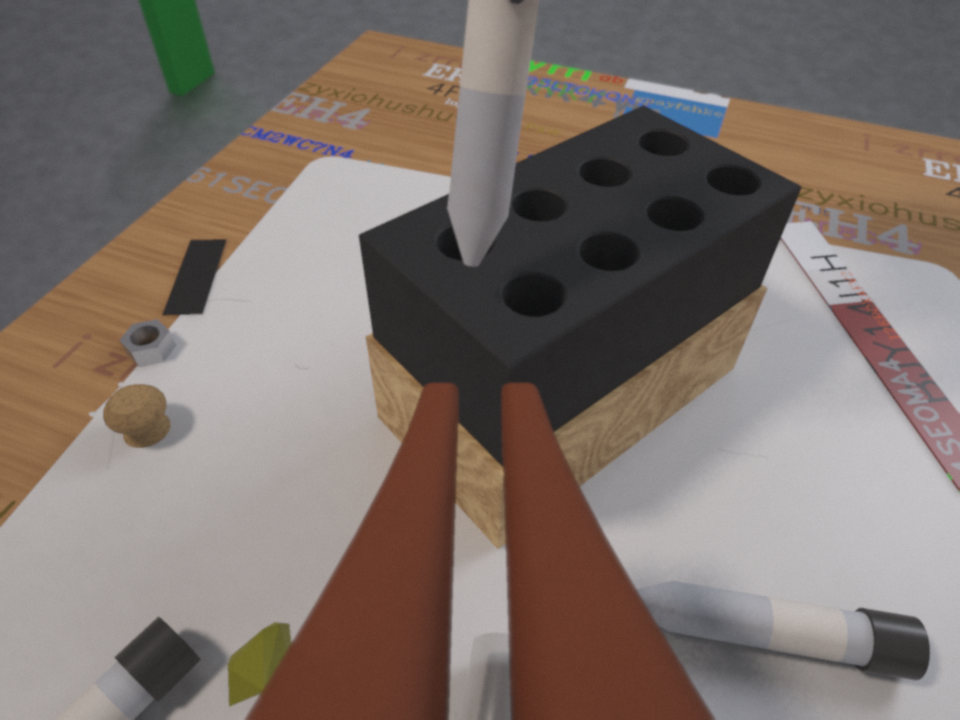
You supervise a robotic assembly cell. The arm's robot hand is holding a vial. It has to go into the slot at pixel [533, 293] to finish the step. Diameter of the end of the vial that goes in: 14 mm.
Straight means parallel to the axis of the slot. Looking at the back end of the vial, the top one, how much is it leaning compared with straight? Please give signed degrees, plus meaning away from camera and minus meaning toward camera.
+21°

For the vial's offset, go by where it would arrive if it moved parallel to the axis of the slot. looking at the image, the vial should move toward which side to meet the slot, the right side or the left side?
the right side

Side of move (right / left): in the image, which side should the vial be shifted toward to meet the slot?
Right

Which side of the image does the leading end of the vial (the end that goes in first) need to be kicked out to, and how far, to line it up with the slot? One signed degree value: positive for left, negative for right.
-5°

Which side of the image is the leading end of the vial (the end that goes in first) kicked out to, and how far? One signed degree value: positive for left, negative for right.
5°

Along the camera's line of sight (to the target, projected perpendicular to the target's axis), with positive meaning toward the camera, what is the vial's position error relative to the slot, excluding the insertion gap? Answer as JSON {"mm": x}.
{"mm": 4.3}

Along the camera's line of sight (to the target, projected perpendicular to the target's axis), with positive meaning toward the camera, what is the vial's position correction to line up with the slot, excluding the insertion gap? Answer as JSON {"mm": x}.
{"mm": -4.3}

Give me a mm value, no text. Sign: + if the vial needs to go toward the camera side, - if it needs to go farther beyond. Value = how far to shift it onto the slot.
-4.3
